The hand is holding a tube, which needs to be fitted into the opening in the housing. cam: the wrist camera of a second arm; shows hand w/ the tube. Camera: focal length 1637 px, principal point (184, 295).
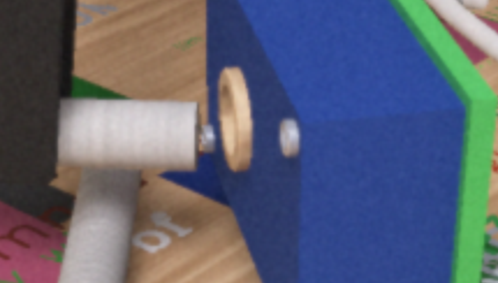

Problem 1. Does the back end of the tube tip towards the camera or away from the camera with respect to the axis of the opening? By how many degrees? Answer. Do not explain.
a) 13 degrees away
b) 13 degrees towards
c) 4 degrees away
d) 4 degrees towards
a
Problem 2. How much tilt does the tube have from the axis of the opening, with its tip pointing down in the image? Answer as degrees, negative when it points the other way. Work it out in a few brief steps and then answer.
Tip at (197, 136)
20 mm back along its center line: (101, 133)
If it were straight, that would be at (101, 145)
The difference has a component of 12.0 px up in the image
At about 4.88 px/mm, that's 12.0 / 4.88 = 2.5 mm
Its back end leans asin(2.5 / 20) = 7° that way, so its tip points down in the image
Answer: +7
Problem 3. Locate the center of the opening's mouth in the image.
(227, 120)
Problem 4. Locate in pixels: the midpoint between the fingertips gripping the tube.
(25, 159)
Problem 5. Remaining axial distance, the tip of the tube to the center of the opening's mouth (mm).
5.8 mm
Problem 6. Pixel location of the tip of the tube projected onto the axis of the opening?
(200, 122)
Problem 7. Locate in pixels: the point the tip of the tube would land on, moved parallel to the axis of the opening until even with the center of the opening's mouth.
(224, 133)
